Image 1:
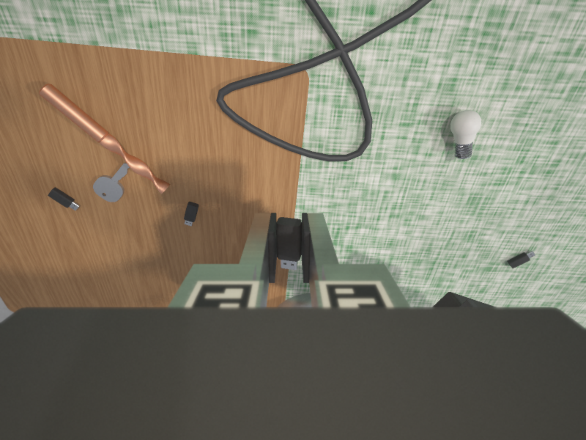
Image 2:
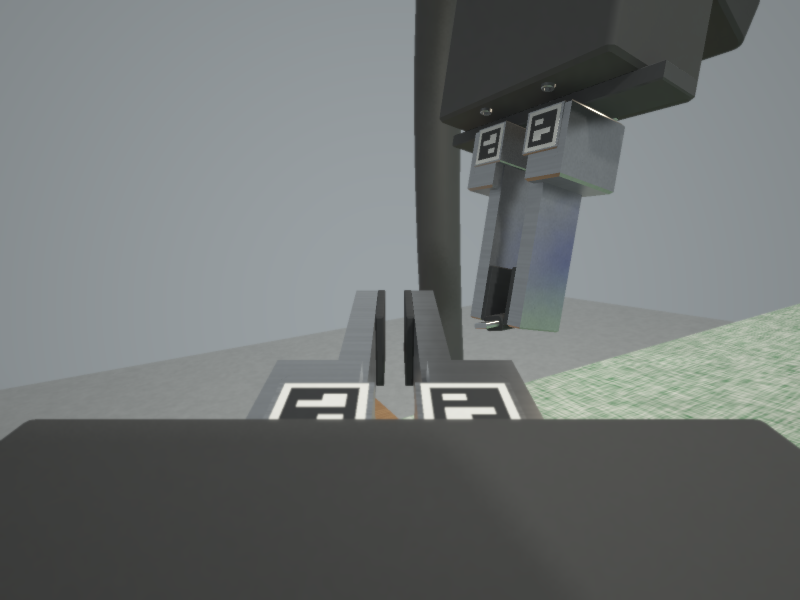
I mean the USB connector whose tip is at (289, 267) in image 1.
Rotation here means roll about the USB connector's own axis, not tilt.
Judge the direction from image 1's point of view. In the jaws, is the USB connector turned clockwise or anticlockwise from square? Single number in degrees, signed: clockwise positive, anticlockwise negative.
+11.2
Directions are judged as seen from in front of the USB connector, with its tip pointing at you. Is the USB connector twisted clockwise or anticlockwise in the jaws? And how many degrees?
11.2° anticlockwise
